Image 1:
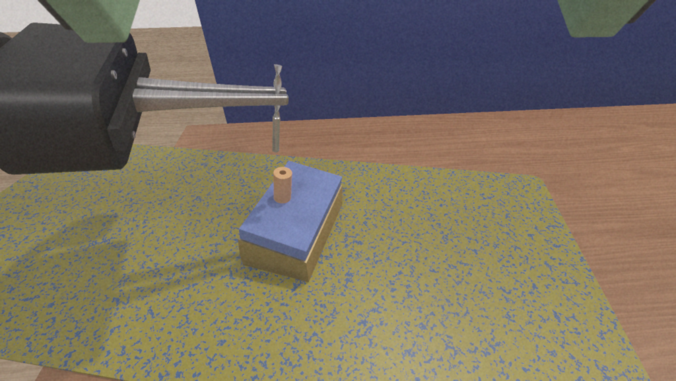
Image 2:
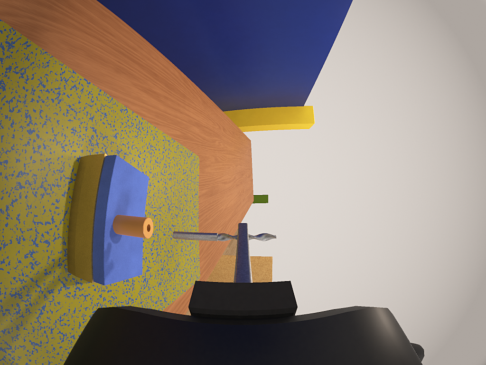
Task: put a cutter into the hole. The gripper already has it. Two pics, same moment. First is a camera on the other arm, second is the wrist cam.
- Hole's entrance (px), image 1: (282,172)
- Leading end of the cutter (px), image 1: (275,150)
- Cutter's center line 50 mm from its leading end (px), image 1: (277,96)
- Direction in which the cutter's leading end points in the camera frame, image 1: [-0.15, 0.73, 0.66]
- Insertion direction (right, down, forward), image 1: [-0.13, 0.73, 0.67]
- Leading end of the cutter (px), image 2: (173,234)
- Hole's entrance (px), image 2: (148,228)
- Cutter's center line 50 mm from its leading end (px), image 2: (242,237)
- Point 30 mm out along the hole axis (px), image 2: (183,231)
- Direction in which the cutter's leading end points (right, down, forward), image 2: [-1.00, 0.00, 0.00]
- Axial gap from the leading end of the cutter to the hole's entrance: 24.7 mm
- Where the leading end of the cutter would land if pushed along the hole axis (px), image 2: (145,232)
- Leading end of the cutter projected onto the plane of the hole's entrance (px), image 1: (275,172)

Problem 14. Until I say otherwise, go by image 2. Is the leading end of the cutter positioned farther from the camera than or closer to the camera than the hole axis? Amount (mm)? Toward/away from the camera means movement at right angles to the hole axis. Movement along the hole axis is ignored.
Closer, 5.5 mm

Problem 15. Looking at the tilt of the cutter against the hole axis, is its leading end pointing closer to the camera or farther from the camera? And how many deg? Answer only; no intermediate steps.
Closer, 1°
